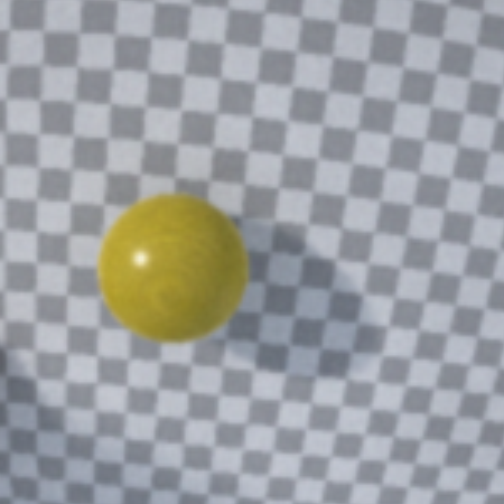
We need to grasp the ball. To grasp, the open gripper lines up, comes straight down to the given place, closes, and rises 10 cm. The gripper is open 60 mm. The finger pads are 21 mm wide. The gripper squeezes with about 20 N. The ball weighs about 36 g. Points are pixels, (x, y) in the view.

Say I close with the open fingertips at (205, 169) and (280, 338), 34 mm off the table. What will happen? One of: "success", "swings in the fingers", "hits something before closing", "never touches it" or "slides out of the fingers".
slides out of the fingers
